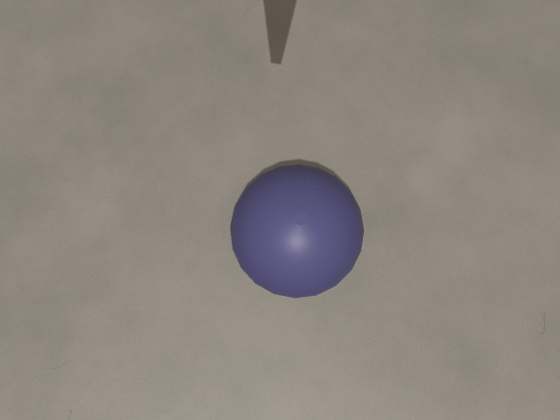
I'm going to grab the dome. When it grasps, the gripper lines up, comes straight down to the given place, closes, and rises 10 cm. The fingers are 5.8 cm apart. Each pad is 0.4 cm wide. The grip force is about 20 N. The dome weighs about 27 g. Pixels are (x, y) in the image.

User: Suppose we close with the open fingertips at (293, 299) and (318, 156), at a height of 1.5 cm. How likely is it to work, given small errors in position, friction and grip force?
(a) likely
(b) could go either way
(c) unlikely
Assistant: b
